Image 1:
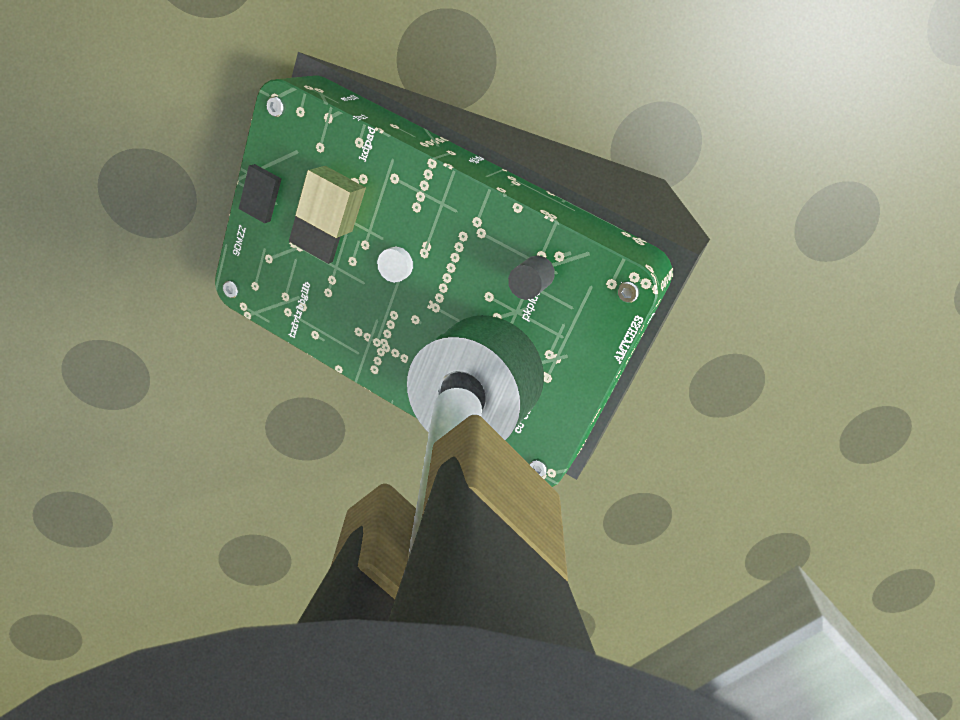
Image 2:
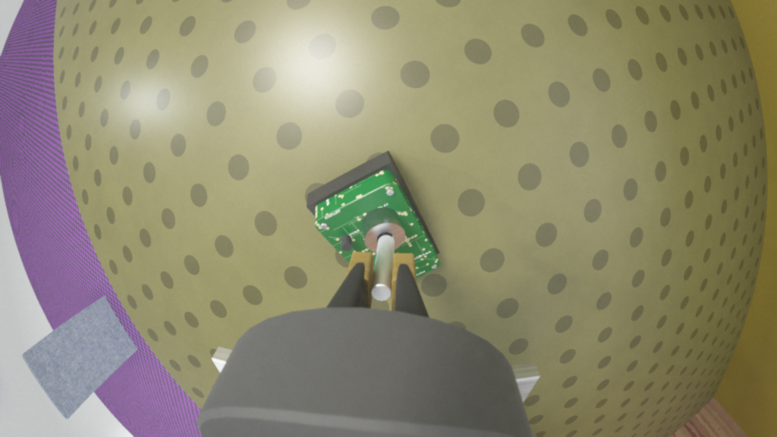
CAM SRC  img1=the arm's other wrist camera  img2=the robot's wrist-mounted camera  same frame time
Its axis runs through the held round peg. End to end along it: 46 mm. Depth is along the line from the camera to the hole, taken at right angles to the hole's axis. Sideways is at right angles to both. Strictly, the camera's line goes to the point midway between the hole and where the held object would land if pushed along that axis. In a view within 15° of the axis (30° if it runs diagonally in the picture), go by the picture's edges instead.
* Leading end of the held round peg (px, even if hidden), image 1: (457, 408)
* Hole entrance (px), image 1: (462, 395)
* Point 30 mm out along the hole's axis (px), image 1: (388, 464)
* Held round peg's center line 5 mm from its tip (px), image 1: (456, 421)
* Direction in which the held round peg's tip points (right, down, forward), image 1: [0.03, -0.42, 0.91]
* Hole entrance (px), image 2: (385, 238)
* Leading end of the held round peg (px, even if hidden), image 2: (386, 242)
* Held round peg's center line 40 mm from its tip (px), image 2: (382, 285)
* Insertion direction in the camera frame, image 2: [-0.20, -0.65, 0.73]
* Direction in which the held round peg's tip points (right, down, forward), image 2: [0.03, -0.42, 0.91]
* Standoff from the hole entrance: 4 mm
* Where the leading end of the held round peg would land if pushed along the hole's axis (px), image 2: (385, 237)
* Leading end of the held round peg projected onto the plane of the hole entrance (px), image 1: (466, 400)
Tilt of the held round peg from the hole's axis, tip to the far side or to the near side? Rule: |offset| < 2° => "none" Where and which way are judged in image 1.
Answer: Far side
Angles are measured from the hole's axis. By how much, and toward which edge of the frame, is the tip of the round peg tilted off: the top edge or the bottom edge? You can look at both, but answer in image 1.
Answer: 18° toward the top edge
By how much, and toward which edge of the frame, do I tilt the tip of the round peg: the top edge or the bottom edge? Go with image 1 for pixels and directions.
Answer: 18° toward the bottom edge
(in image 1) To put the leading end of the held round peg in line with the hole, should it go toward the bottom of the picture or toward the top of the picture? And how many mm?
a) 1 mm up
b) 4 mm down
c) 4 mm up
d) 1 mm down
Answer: a
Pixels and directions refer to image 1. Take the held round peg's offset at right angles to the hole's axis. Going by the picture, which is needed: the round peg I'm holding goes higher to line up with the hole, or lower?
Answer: higher
